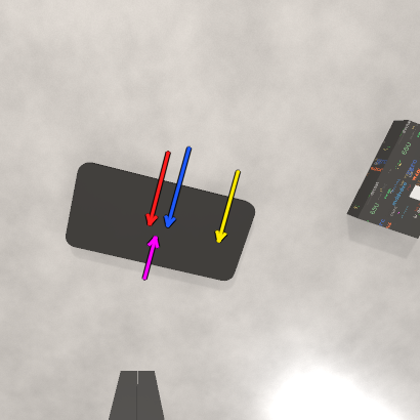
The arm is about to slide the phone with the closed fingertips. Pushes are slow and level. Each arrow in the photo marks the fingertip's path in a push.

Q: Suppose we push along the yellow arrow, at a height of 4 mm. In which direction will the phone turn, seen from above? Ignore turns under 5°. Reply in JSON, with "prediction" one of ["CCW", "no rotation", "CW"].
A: {"prediction": "CW"}

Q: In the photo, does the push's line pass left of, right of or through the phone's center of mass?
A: Right of it

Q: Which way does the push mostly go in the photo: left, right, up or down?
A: down

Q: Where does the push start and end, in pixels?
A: From [238, 171] to [218, 240]
